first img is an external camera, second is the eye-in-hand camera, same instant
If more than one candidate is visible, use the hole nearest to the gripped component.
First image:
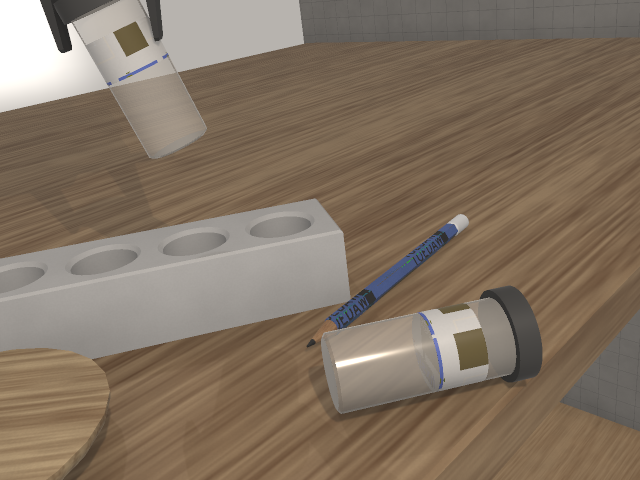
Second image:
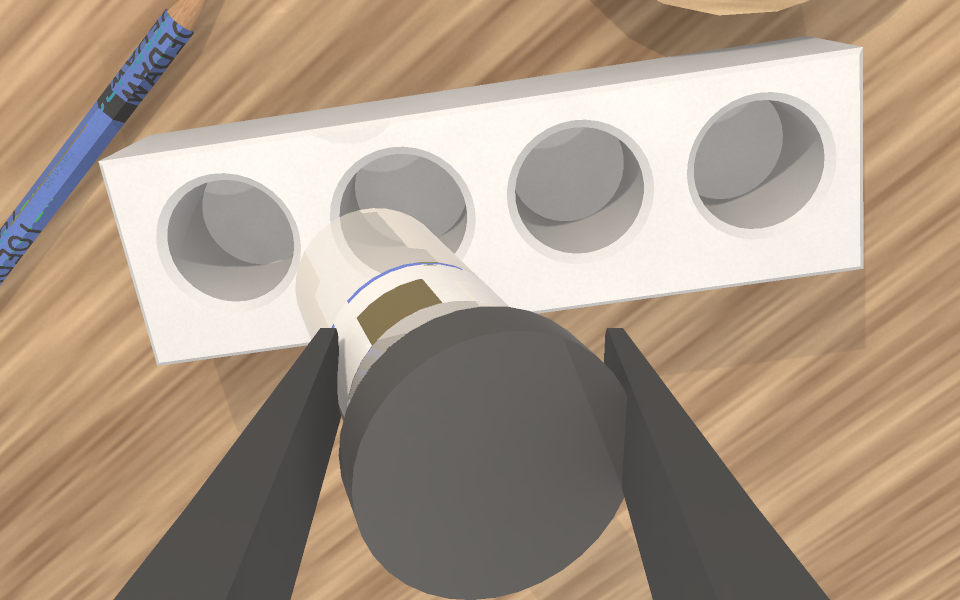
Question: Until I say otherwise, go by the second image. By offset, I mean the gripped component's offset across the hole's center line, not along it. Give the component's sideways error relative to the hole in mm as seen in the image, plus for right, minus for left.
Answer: -2.2 mm
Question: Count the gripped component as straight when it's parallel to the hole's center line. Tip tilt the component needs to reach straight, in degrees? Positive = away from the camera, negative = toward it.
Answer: -5.7°
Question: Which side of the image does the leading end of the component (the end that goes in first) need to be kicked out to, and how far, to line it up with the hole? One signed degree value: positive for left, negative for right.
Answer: -16.5°
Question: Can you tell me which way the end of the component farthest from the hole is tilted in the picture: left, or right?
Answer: Right
